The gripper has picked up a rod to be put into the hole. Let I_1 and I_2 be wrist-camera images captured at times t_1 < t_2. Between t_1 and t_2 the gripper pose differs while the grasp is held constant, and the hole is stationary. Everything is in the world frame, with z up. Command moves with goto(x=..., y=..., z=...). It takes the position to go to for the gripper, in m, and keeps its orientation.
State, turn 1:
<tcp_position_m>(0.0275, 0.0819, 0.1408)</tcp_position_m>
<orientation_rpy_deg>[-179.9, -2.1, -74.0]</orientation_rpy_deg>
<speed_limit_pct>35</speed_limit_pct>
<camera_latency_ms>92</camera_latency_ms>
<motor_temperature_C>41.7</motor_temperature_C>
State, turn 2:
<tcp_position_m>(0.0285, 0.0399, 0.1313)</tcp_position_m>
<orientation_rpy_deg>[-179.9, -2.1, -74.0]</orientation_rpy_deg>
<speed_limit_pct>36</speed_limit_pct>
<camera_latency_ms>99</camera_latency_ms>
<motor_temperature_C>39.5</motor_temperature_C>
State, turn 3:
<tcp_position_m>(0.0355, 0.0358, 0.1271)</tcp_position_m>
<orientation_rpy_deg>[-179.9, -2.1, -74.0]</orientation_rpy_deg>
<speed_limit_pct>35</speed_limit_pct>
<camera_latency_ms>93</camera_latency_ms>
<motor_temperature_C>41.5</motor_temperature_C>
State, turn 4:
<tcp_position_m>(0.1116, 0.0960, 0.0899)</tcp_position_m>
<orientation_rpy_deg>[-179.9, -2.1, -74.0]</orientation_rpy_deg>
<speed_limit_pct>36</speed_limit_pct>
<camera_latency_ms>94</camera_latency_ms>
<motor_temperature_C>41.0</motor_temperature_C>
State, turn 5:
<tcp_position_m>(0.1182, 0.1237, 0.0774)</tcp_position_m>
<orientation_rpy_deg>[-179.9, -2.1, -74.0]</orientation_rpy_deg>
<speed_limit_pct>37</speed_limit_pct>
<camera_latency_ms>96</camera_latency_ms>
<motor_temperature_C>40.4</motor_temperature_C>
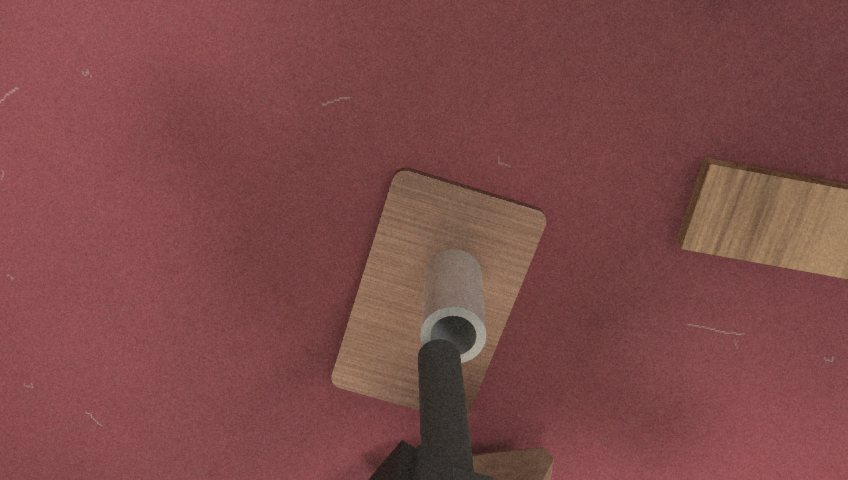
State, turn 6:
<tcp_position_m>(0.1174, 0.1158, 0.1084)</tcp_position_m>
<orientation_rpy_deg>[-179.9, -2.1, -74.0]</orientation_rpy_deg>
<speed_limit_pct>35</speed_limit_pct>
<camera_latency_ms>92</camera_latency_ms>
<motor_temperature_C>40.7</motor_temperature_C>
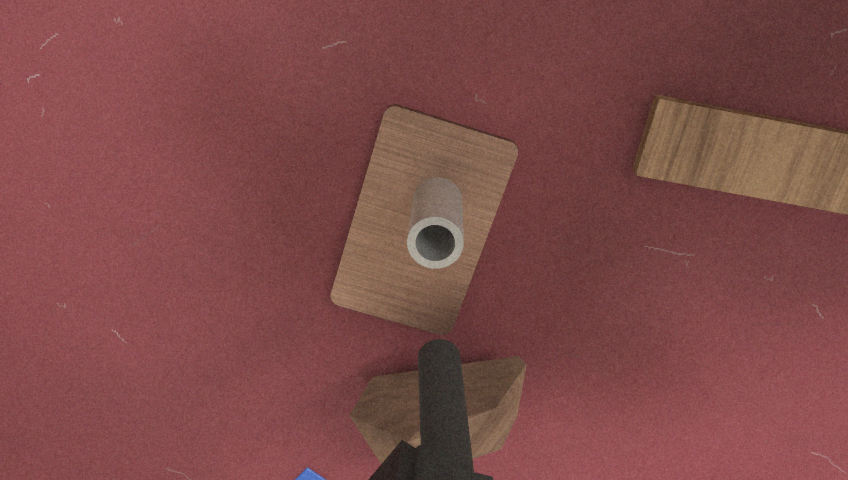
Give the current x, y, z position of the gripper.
(0.1174, 0.1158, 0.1084)
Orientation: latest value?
[-179.9, -2.1, -74.0]
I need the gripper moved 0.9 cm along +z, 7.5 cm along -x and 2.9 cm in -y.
goto(x=0.0424, y=0.0868, z=0.1174)
